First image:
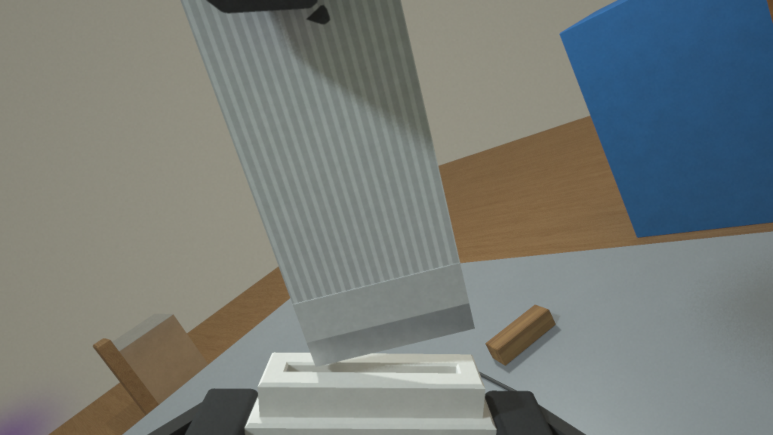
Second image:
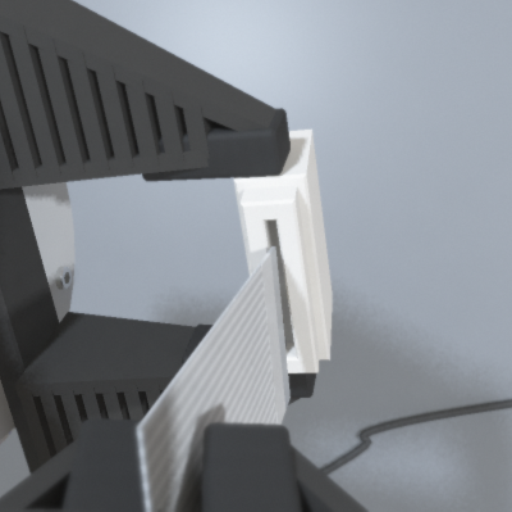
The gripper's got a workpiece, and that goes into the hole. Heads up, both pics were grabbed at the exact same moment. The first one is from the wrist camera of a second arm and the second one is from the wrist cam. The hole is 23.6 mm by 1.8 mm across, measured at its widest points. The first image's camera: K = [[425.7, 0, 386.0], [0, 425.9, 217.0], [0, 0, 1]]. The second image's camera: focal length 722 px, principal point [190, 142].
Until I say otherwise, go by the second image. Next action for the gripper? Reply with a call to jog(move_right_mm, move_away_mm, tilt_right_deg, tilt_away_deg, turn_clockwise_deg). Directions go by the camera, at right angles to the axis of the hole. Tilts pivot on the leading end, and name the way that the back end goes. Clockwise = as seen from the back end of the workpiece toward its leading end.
jog(-0.7, -2.8, 7, 15, 0)
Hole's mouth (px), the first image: [372, 367]
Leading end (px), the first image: [394, 346]
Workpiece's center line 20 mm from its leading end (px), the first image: [354, 211]
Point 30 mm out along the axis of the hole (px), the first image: [376, 149]
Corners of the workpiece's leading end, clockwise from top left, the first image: [318, 363], [471, 327], [472, 329], [318, 366]
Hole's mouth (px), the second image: [280, 292]
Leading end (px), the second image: [281, 322]
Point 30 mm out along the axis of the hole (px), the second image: [256, 445]
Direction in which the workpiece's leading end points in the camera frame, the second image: [0.29, -0.10, 0.95]
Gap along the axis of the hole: 3.3 mm
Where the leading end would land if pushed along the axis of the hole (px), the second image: [283, 309]
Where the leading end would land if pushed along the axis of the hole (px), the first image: [393, 367]
